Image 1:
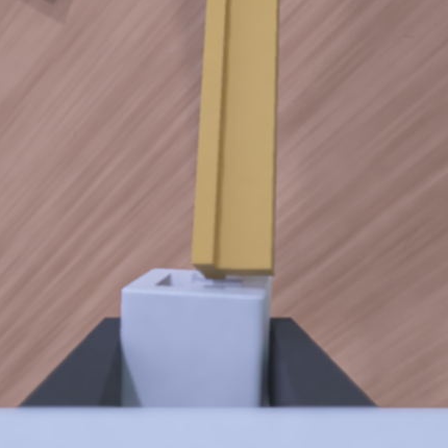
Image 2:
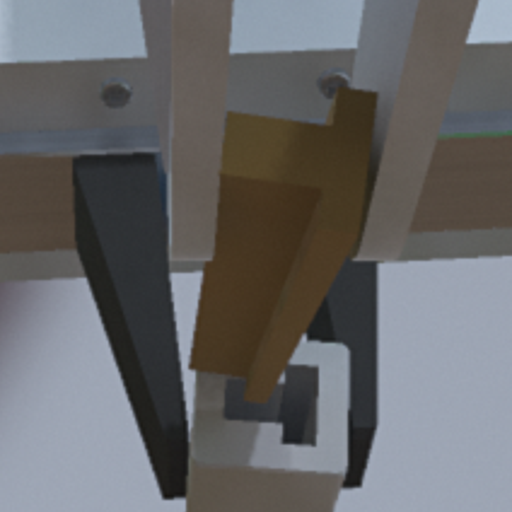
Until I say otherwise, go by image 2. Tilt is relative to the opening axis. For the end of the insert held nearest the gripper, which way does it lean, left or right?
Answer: right
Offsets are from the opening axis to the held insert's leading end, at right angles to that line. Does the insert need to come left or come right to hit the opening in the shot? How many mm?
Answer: Right, 6 mm
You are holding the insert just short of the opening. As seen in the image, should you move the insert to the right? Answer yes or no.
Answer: Yes
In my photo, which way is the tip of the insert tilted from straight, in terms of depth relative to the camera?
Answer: Away from the camera
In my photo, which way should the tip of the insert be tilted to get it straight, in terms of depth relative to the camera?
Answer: Toward the camera
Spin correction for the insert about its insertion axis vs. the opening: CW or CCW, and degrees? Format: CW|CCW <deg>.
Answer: CCW 4
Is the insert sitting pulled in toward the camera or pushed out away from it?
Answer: Pushed out away from the camera, 5 mm.
